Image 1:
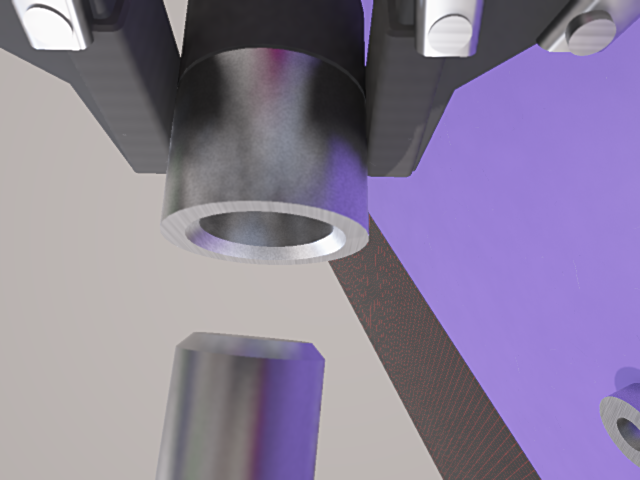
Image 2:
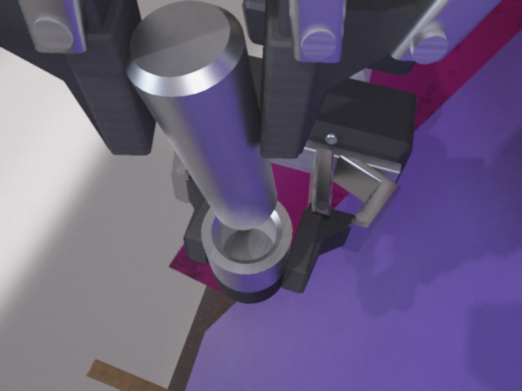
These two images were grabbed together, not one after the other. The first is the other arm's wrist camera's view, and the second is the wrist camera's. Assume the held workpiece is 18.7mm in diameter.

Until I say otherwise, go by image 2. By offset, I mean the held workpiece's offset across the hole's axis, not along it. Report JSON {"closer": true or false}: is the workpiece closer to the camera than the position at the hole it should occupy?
{"closer": false}

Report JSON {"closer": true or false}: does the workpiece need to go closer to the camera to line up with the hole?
{"closer": true}

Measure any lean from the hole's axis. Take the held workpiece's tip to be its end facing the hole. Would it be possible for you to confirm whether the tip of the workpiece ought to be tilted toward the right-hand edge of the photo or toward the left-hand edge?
It ought to be tilted toward the left-hand edge.

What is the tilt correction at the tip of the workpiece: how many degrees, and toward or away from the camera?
3.9° toward the camera

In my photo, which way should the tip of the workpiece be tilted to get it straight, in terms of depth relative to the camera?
Toward the camera
